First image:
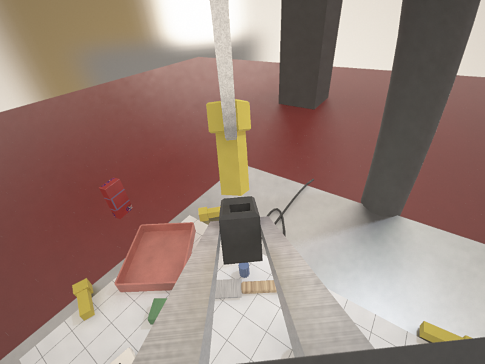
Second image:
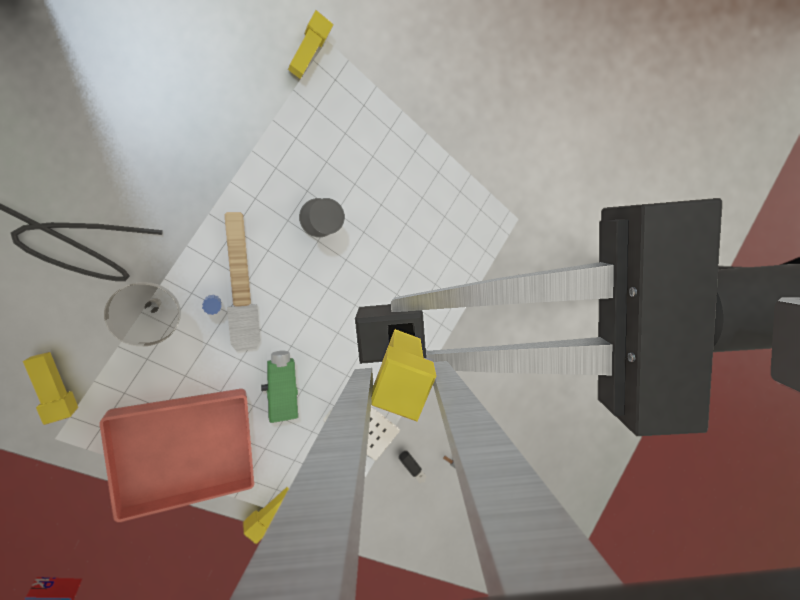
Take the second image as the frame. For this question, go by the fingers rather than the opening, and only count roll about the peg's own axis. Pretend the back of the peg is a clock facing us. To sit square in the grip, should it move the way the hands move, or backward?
It should move backward, 26°.
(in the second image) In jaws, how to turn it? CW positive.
-26°
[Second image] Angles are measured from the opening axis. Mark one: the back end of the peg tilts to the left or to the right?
left
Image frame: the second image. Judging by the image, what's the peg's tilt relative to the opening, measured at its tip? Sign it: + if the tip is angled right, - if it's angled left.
2°
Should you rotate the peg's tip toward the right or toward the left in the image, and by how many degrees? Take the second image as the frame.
Toward the left, 2°
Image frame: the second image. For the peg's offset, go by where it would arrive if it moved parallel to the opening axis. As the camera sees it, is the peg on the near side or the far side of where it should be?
the far side
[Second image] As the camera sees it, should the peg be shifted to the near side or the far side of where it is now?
the near side
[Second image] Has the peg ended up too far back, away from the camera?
Yes
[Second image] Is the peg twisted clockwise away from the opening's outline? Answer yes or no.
Yes
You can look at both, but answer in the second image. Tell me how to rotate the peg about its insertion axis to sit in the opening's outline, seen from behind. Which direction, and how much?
Counterclockwise, 25 degrees
